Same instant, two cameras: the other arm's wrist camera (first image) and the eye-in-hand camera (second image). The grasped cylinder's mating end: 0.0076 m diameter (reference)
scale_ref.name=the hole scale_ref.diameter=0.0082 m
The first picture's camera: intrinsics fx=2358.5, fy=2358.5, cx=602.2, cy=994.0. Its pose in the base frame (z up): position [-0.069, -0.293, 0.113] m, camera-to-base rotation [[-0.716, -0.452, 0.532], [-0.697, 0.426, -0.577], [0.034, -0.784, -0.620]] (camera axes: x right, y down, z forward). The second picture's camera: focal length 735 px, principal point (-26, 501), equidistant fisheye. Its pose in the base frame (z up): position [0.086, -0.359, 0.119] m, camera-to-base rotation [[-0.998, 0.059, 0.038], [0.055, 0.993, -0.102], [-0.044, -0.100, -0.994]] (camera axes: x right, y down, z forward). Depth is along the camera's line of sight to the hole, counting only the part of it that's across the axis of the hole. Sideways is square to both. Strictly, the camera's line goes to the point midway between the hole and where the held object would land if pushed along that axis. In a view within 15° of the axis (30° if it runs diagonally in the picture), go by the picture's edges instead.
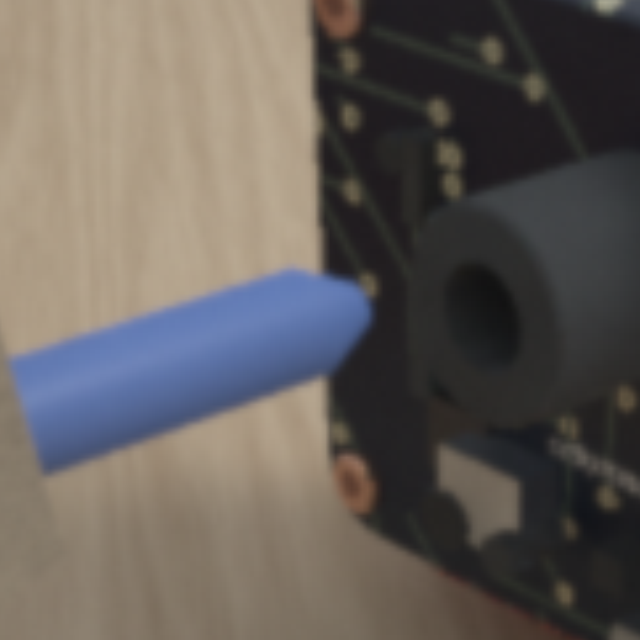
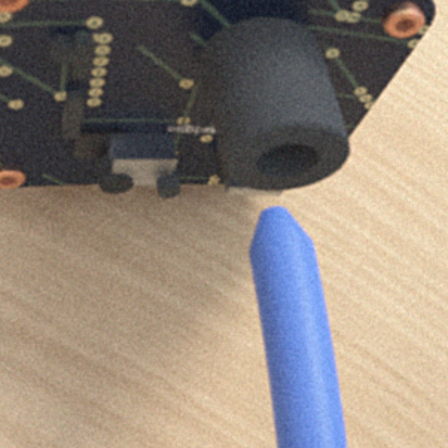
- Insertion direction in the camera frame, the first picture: [0.70, -0.43, 0.58]
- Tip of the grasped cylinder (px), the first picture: (354, 306)
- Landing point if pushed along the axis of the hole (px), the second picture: (259, 151)
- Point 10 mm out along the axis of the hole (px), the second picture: (304, 234)
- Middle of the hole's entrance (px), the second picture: (287, 161)
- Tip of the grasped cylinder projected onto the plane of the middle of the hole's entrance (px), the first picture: (441, 277)
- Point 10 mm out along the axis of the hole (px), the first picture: (377, 356)
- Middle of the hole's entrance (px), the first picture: (481, 318)

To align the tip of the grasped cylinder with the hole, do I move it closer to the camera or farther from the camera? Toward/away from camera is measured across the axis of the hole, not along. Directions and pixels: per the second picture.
Farther

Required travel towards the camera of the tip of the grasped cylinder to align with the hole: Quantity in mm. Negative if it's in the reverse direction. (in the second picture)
-3.5

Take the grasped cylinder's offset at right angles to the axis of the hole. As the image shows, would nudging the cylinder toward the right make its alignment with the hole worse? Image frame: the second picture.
No
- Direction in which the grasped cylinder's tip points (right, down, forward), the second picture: [-0.05, -0.99, 0.10]
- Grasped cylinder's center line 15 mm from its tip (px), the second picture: (296, 337)

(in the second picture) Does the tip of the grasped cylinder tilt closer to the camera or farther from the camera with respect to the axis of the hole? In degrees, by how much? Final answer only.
0°
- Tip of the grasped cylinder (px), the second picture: (273, 212)
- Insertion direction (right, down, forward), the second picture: [-0.05, -0.99, 0.10]
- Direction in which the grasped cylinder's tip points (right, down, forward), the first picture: [0.70, -0.43, 0.58]
